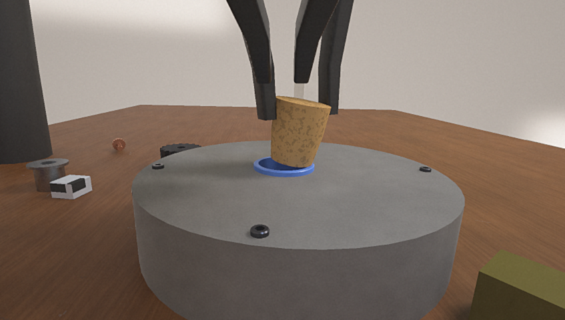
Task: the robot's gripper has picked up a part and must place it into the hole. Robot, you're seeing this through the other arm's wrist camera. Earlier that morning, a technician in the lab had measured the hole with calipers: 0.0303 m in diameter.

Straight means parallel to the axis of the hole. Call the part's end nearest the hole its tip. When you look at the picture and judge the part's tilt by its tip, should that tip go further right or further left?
The tip should go further right.
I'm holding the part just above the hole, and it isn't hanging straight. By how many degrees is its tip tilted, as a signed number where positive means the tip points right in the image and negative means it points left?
-9°
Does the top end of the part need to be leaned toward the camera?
No
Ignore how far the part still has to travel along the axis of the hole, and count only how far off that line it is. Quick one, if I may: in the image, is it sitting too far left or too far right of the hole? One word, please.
right
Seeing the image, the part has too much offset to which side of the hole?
The right
